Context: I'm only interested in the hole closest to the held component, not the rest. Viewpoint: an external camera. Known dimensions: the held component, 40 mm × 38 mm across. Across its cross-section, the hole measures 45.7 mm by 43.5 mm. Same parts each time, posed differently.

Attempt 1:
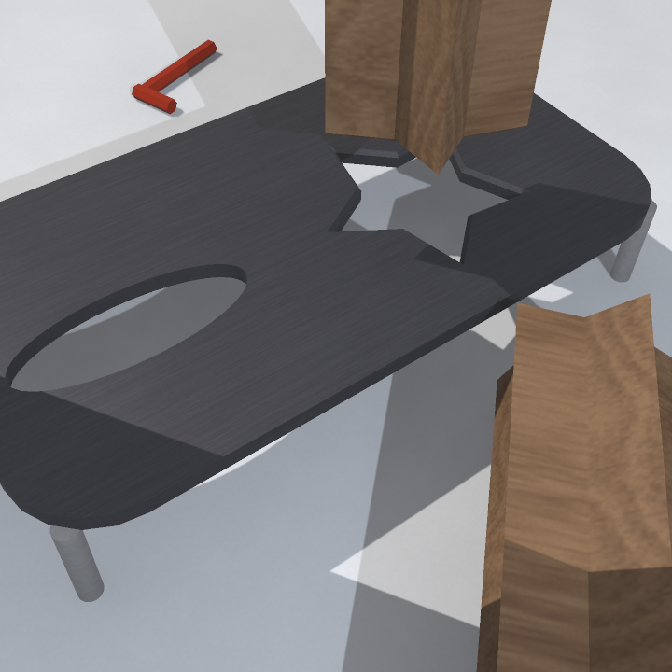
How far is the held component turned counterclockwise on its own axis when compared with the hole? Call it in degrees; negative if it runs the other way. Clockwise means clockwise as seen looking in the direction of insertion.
-14

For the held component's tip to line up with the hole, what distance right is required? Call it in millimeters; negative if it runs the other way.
+1.3

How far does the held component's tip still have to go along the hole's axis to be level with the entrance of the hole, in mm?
25.9 mm

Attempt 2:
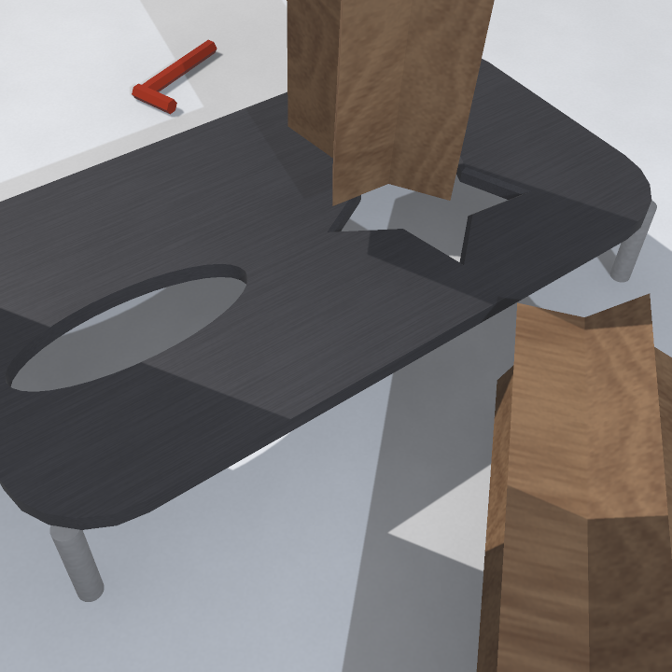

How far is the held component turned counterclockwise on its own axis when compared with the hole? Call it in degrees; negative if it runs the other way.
+24

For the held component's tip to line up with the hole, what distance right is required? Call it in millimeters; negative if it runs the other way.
+9.3

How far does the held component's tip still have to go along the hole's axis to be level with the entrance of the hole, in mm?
12.2 mm

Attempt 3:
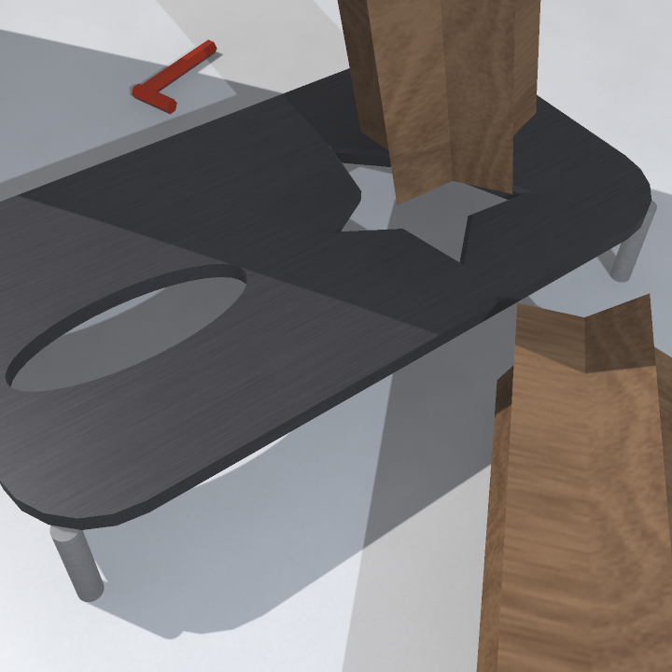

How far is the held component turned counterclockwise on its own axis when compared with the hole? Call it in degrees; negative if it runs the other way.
+17

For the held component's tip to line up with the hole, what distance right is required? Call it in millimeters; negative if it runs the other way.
-5.6

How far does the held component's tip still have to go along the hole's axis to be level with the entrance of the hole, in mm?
8.6 mm

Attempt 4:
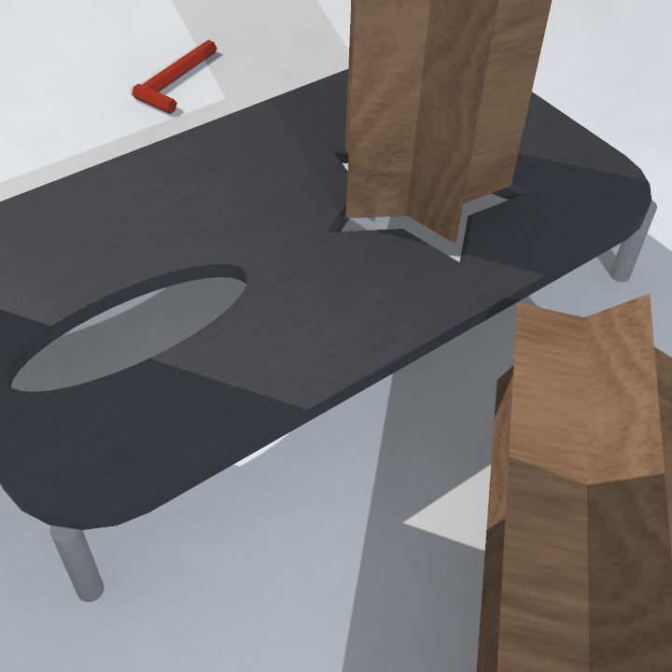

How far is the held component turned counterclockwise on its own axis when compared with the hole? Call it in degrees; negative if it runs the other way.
0

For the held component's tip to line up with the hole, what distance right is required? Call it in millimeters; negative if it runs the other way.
0.0

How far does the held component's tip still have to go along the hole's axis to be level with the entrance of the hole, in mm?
0.4 mm

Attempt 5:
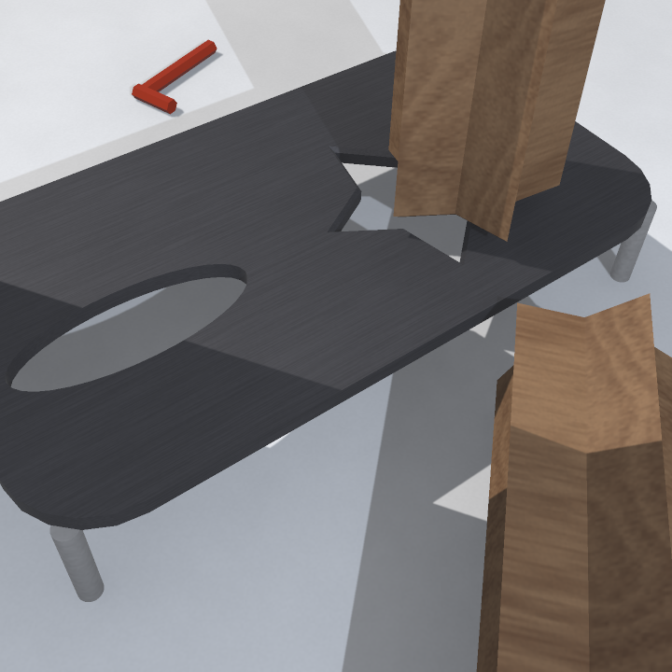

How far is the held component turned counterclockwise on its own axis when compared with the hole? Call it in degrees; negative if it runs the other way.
0

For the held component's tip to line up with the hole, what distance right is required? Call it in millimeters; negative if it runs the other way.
-10.4

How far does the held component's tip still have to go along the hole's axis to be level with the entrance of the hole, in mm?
3.2 mm

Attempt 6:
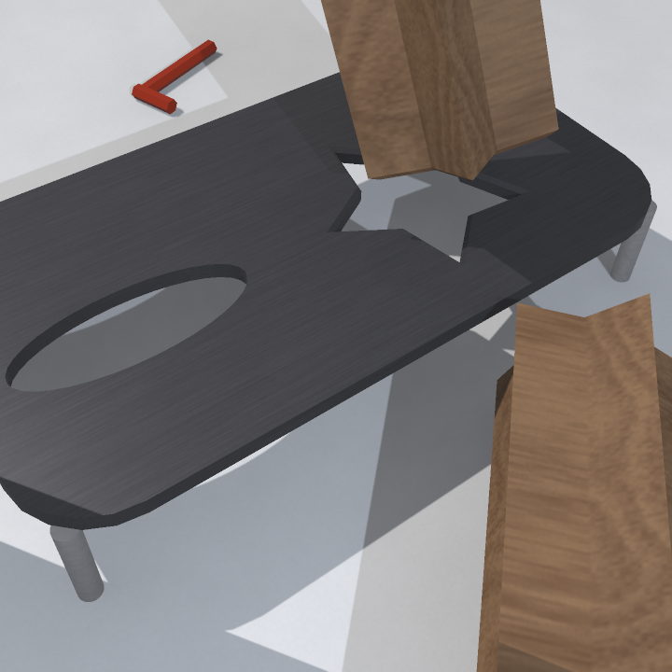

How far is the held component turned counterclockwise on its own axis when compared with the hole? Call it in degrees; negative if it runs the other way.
-15

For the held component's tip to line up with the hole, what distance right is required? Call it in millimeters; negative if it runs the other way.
-7.5

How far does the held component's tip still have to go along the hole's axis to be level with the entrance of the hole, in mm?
15.9 mm

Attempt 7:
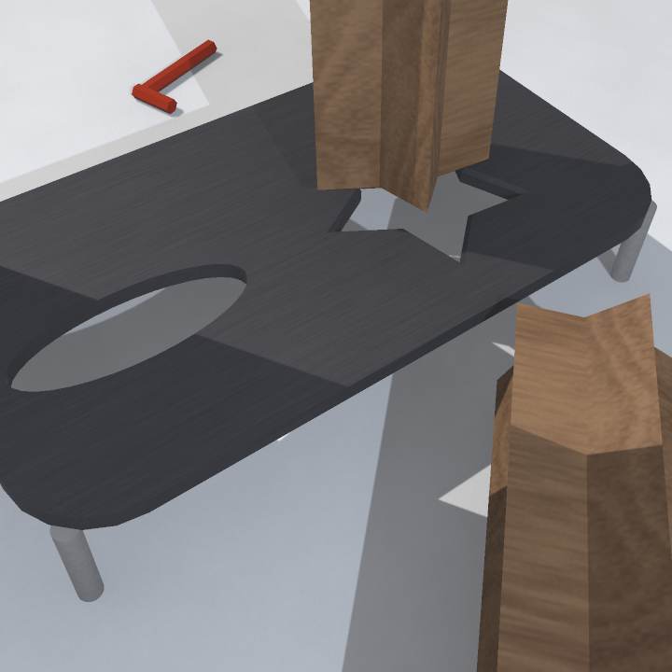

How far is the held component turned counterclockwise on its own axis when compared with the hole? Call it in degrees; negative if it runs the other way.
-2

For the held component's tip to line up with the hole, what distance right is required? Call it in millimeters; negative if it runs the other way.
+6.0

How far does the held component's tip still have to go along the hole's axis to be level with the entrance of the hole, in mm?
5.4 mm

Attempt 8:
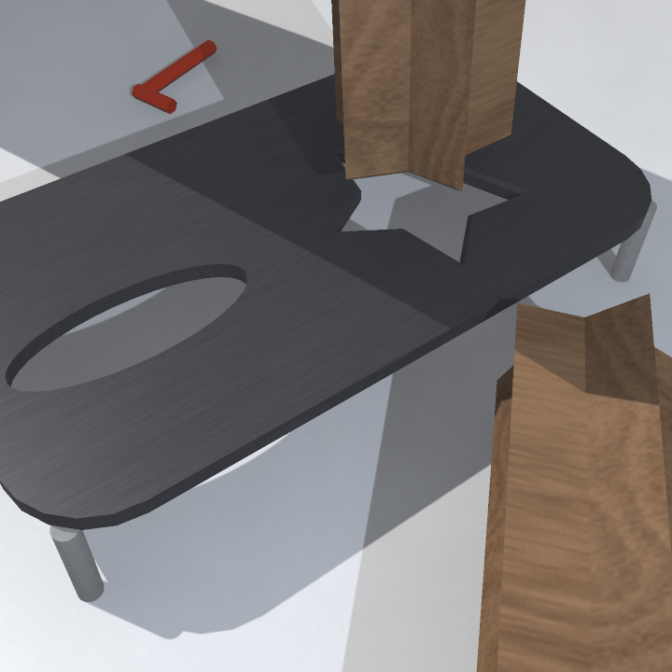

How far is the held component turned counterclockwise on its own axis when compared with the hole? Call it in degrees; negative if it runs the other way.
+5

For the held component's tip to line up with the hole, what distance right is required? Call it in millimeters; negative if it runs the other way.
+1.5

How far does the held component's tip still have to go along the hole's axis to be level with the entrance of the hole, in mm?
10.5 mm
